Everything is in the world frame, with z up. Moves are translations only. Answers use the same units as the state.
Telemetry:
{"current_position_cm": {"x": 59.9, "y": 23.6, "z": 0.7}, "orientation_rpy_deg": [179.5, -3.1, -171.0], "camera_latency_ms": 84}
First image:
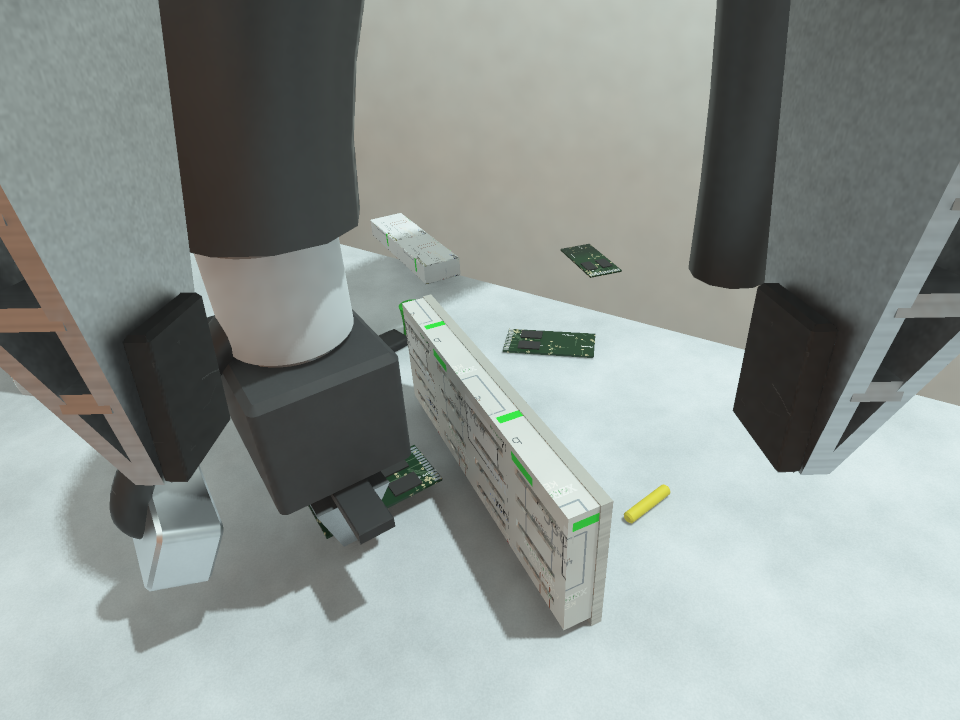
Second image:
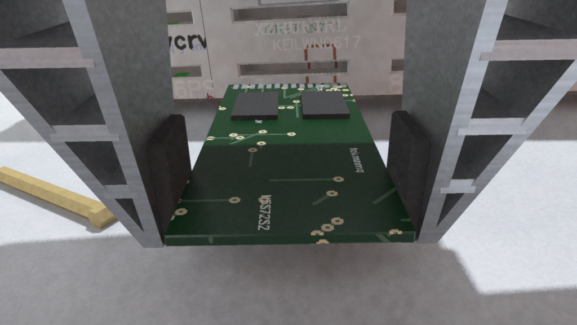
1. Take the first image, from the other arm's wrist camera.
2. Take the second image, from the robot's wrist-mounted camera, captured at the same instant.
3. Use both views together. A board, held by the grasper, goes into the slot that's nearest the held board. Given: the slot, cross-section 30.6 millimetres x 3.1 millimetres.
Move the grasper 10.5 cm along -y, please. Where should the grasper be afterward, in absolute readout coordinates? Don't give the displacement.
{"x": 59.9, "y": 13.1, "z": 0.7}
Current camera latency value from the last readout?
84 ms
